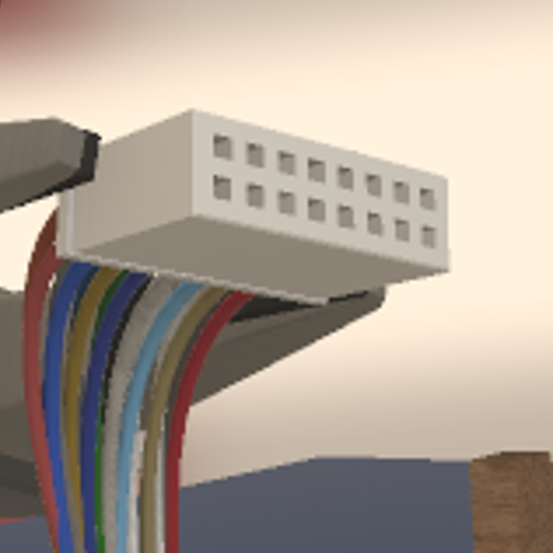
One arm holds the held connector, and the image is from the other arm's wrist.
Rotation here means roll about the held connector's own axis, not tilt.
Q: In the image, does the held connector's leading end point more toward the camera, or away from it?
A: Toward

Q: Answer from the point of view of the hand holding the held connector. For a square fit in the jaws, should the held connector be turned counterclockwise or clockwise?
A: Counterclockwise

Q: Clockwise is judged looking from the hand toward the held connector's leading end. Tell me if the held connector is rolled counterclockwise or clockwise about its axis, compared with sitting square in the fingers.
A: Clockwise

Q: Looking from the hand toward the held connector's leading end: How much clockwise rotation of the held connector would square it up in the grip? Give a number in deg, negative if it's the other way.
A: -9

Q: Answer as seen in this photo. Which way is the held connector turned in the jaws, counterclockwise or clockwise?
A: Counterclockwise
